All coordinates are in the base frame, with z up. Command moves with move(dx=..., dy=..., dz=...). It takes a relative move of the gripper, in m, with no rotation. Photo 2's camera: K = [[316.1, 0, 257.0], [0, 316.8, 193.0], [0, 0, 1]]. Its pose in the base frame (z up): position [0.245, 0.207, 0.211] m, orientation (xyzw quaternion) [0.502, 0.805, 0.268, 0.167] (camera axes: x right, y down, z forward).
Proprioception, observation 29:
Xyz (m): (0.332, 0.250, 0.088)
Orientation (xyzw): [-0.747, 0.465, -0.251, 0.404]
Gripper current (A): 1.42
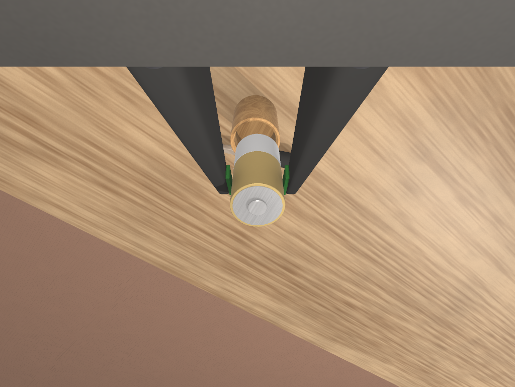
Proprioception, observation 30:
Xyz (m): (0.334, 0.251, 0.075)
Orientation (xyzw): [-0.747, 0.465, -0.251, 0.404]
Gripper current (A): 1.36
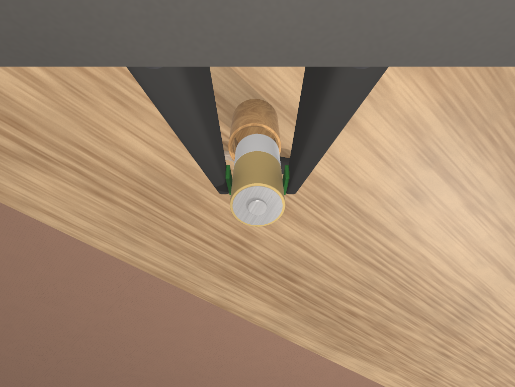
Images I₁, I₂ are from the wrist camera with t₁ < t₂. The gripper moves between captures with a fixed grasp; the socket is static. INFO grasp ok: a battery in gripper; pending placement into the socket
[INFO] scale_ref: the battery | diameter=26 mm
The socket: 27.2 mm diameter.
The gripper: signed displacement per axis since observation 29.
(0.002, 0.001, -0.013)
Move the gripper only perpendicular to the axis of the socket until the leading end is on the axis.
move(dx=0.001, dy=-0.001, dz=0.000)
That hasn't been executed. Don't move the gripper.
move(dx=0.000, dy=0.000, dz=0.000)
